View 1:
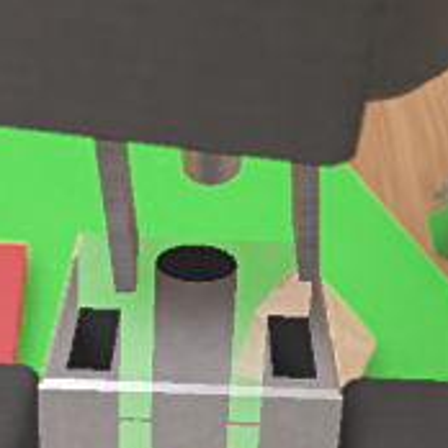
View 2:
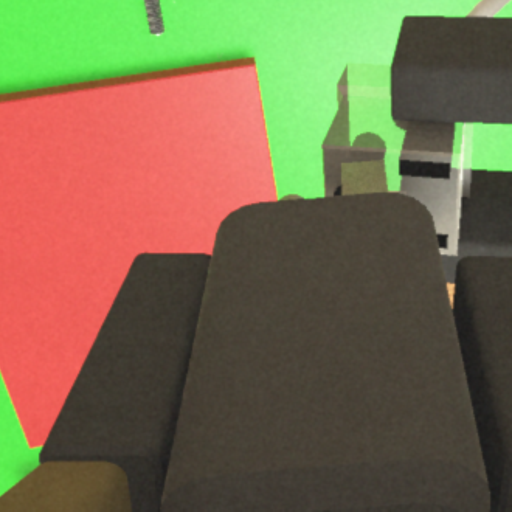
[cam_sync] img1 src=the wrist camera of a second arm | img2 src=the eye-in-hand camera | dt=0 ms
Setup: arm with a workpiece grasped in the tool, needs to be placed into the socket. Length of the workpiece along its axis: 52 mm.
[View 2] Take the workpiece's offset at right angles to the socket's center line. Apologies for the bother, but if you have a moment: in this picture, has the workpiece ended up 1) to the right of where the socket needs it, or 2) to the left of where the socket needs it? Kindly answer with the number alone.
2
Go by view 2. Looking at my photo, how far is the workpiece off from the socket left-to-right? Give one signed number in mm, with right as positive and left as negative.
-8.5 mm
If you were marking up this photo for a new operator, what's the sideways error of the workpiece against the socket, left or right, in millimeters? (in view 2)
Left, 8.5 mm
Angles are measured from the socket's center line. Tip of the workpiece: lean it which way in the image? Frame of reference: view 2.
Right
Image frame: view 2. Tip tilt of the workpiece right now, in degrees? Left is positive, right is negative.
+14°
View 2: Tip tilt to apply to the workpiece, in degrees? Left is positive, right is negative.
-14°
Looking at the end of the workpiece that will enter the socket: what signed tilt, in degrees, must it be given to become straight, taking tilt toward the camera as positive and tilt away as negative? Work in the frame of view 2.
-2°
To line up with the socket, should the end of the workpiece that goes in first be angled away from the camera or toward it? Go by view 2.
away
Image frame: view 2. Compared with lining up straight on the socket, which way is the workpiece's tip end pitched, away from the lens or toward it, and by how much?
Toward the lens, 2°
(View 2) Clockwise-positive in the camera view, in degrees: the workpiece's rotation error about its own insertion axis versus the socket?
-2°
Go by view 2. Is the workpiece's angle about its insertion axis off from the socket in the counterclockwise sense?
Yes.
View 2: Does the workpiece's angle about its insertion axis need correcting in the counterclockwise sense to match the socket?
No.
